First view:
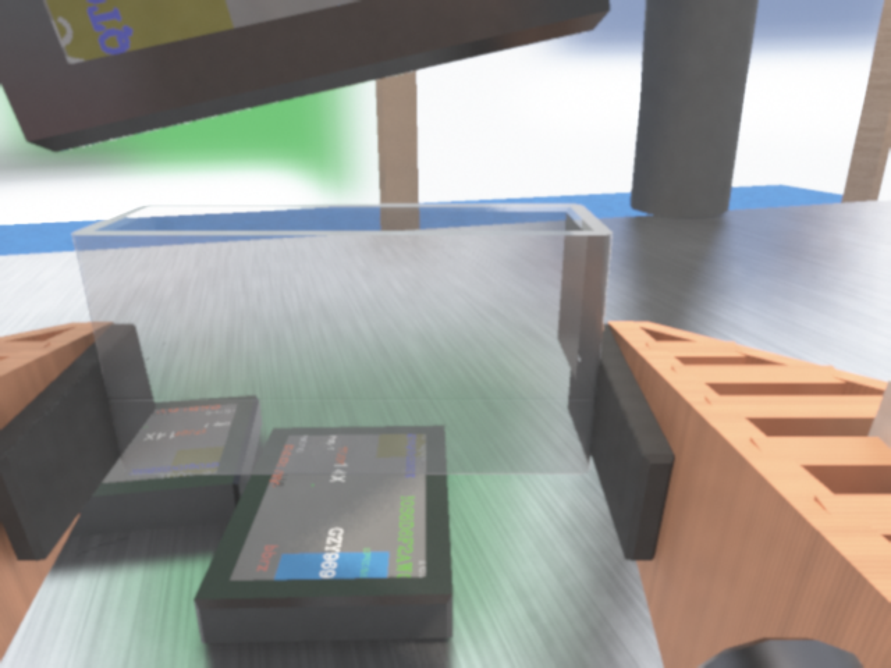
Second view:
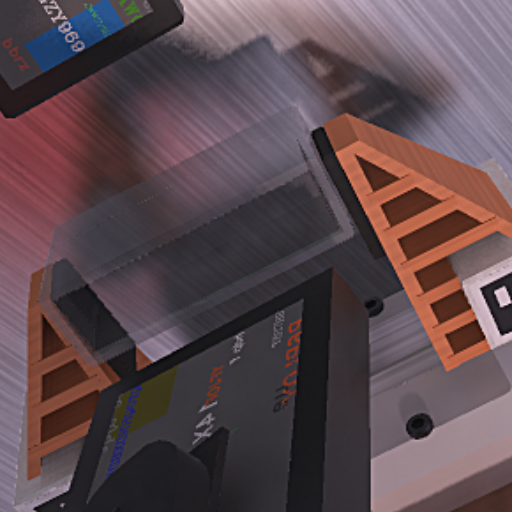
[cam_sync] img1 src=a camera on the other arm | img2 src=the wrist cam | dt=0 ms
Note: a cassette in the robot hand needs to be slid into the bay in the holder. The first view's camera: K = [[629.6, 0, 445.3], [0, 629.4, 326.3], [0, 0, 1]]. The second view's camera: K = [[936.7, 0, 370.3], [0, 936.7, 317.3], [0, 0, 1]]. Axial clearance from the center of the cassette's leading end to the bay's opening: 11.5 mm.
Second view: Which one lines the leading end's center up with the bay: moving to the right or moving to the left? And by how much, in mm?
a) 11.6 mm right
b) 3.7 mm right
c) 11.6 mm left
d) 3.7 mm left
d

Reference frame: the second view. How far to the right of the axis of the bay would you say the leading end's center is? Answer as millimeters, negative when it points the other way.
3.7

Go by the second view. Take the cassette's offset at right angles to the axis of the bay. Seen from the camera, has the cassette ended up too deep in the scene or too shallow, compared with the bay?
Too deep

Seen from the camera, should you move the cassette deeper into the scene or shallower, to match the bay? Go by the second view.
Shallower

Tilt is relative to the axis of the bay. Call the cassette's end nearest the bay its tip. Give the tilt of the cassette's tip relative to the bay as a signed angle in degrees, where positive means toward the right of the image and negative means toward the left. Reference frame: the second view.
+10.4°

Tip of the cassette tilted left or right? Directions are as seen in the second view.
Right

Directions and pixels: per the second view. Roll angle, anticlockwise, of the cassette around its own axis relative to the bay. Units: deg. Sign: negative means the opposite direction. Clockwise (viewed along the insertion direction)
8.4

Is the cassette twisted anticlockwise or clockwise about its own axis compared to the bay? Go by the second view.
Anticlockwise

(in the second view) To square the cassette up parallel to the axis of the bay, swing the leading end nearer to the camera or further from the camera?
Further

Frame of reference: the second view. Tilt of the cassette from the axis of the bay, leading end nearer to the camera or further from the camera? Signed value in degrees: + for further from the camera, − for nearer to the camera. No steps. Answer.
-5.9
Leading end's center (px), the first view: (332, 90)
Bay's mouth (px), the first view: (352, 217)
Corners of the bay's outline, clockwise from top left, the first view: (100, 230), (153, 207), (566, 207), (588, 230)
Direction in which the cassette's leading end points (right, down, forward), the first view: [0.21, 0.91, 0.37]
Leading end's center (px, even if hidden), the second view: (231, 347)
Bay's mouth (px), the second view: (198, 266)
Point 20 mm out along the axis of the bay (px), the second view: (203, 338)
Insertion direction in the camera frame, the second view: [-0.19, -0.52, 0.84]
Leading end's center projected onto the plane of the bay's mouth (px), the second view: (227, 307)
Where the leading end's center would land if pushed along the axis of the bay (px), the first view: (341, 238)
